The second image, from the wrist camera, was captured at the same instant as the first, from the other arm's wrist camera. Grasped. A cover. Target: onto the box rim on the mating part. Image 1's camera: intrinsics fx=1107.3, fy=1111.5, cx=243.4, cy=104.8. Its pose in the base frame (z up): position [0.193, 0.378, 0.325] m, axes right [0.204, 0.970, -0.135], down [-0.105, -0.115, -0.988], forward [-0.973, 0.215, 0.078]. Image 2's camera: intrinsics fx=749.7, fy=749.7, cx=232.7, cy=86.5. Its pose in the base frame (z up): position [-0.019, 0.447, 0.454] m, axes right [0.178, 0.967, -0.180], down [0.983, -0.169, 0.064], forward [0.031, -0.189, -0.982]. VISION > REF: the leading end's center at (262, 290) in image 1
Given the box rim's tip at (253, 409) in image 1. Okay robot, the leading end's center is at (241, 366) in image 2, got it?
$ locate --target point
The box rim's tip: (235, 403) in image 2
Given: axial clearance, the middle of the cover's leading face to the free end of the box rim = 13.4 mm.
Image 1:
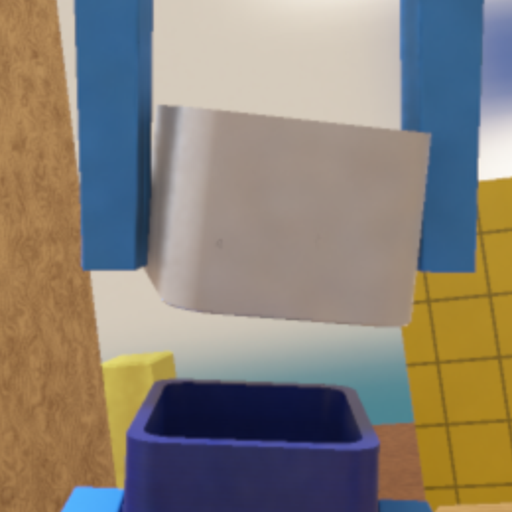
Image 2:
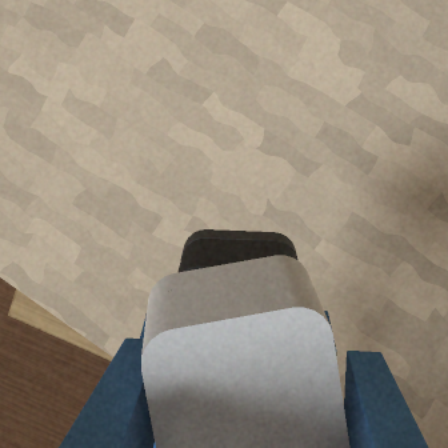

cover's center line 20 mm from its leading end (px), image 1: (278, 147)

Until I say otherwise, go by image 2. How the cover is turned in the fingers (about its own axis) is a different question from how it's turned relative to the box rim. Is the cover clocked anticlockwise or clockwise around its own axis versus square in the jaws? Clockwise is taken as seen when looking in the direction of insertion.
anticlockwise
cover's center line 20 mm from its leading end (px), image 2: (250, 424)

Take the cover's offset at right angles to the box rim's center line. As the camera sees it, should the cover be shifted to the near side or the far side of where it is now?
the far side
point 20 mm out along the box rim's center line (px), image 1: (259, 248)
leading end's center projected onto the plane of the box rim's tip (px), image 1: (259, 388)
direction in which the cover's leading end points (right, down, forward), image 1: [-0.11, 0.99, -0.01]
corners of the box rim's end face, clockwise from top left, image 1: (156, 377), (353, 385), (384, 451), (121, 440)

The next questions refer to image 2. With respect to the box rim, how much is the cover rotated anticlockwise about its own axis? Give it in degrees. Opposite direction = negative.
11

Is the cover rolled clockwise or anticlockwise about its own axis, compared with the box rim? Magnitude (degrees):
anticlockwise, 11°

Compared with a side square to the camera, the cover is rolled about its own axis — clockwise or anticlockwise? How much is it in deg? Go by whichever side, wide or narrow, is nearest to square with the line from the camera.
anticlockwise, 1°
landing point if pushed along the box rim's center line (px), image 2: (241, 338)

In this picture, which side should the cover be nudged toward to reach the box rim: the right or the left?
It should be nudged toward the left.

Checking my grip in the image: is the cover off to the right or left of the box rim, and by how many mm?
Right, 1.2 mm

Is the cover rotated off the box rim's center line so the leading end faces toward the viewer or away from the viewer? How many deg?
toward, 3°

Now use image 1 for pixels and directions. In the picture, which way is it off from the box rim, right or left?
right

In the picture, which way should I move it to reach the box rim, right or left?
left

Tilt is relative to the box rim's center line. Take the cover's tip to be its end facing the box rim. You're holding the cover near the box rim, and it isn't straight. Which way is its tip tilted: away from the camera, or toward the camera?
away

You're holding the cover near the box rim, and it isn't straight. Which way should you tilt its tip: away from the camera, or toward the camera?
toward
